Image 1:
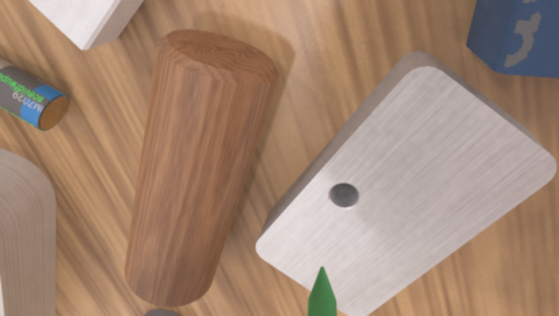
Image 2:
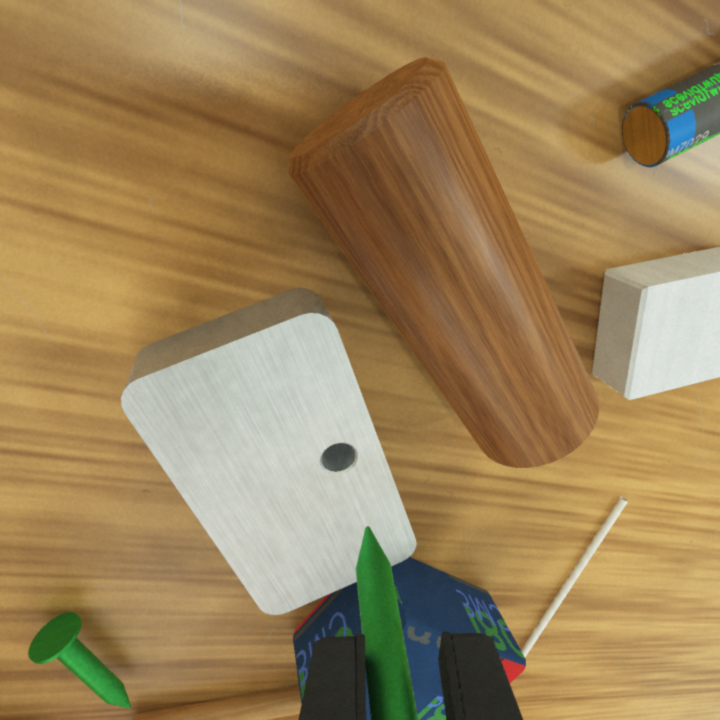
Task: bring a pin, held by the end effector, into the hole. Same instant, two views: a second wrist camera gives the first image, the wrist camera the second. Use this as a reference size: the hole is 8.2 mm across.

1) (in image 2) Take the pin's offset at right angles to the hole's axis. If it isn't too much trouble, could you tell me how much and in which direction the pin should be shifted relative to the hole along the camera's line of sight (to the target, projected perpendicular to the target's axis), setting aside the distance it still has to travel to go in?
4.1 mm away from the camera
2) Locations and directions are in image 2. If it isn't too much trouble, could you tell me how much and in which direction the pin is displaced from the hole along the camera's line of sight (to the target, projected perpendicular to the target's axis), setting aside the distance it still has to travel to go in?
4.1 mm toward the camera
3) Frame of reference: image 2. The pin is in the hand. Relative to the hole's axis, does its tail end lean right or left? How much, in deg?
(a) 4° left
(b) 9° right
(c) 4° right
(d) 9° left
d
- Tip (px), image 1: [322, 267]
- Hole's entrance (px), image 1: [344, 196]
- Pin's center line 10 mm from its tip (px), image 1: [322, 306]
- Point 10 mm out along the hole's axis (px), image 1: [341, 217]
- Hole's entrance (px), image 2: [339, 458]
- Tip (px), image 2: [367, 527]
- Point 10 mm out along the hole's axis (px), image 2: [348, 486]
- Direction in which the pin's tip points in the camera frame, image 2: [-0.11, -0.46, 0.88]
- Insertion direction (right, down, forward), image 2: [-0.25, -0.43, 0.86]
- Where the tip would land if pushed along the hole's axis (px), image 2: [338, 444]
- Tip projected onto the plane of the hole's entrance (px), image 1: [332, 203]
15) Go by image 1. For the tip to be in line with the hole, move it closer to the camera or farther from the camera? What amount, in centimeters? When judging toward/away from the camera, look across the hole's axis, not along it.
0.28 cm closer
